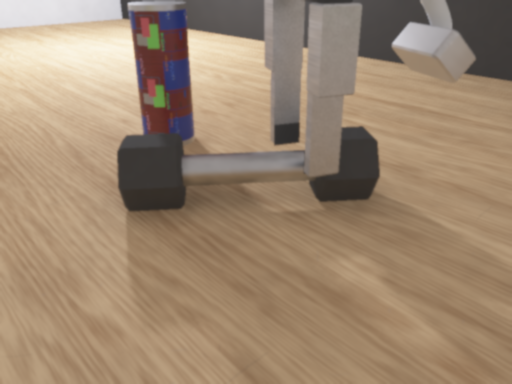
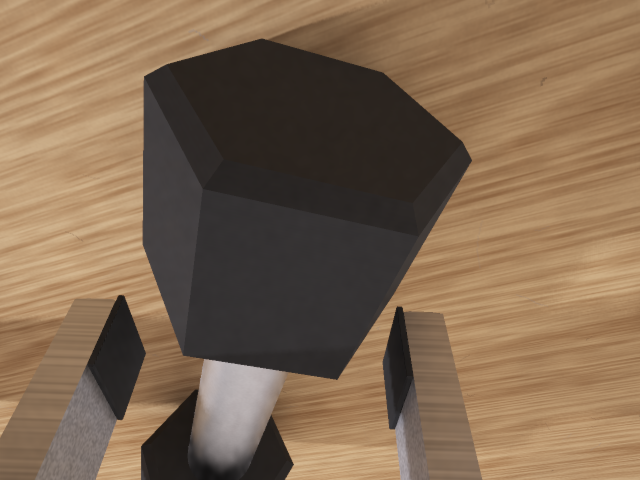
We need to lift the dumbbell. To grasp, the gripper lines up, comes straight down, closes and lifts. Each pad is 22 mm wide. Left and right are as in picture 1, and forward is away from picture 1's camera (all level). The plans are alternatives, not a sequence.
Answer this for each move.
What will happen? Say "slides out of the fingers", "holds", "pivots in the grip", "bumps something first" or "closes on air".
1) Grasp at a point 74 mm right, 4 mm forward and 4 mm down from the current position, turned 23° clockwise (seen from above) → closes on air
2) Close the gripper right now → slides out of the fingers
